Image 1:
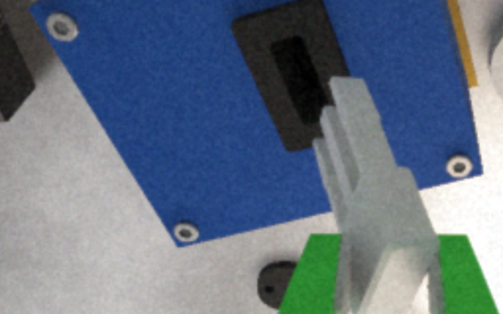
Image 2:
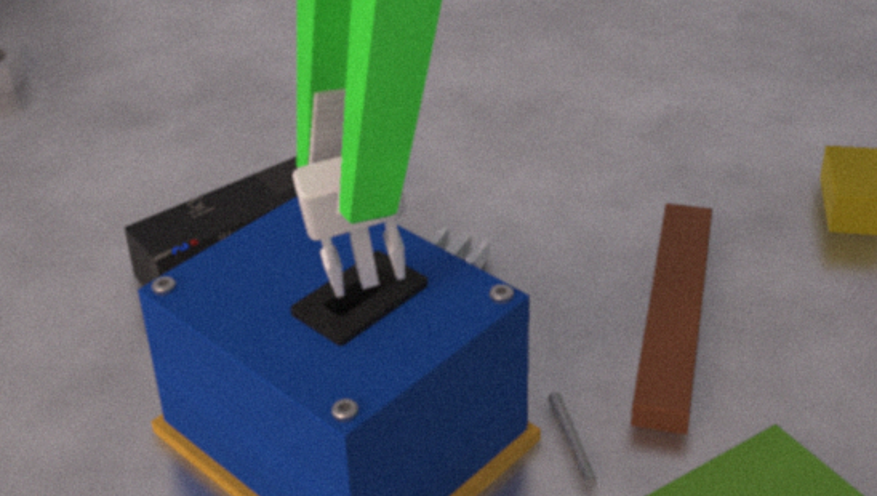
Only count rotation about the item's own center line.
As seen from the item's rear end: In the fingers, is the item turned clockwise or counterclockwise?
Clockwise
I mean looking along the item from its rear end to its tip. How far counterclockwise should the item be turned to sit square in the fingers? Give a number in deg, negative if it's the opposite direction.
+17
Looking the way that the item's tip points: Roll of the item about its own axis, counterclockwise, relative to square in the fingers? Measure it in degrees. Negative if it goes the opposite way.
-17
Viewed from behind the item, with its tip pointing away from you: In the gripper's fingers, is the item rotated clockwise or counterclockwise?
Clockwise
